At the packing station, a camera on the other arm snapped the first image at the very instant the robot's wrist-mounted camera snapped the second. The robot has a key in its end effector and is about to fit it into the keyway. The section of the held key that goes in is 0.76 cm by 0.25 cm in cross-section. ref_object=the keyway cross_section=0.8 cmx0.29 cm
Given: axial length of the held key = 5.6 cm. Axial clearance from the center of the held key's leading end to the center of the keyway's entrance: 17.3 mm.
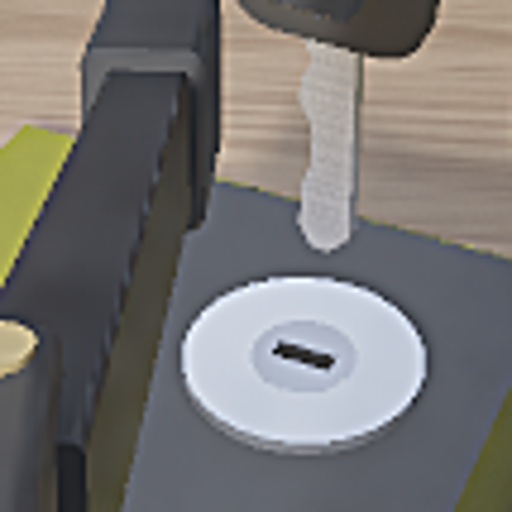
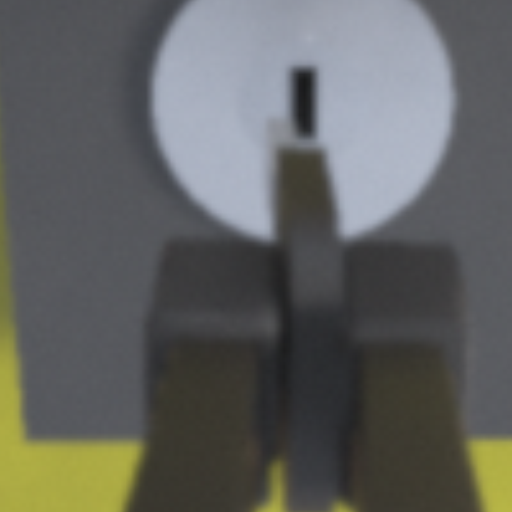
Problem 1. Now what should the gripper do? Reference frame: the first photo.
Tilt the key's back end 4 degrees farther from the camera, pivoting on its leading end. Shift the key 1.7 mm left and 1.9 mm closer to the camera. Then slide it straight in.
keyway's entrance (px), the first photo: (304,356)
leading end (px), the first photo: (323,242)
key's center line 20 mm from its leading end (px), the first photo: (327,117)
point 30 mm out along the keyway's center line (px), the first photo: (313,169)
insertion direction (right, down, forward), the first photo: [-0.07, 0.82, 0.56]
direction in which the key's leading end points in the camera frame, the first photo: [-0.05, 0.78, 0.62]
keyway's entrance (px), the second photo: (302,103)
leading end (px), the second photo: (276,148)
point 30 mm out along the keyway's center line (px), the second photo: (299,203)
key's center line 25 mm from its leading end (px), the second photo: (290,240)
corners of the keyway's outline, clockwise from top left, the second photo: (288,65), (316,65), (317,140), (289,140)
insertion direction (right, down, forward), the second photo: [-0.01, -0.42, 0.91]
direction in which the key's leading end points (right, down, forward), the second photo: [-0.08, -0.41, 0.91]
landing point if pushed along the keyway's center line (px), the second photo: (280,94)
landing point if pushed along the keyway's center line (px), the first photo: (317,346)
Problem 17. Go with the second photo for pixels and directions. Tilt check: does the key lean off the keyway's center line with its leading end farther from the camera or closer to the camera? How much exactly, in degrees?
1 degree farther
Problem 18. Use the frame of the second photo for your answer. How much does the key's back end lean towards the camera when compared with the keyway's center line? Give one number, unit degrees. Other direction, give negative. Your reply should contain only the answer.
+1
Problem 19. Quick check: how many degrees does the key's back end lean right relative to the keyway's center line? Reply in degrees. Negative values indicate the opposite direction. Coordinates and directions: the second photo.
+4
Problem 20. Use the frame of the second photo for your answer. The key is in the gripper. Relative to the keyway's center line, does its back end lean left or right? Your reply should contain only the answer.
right
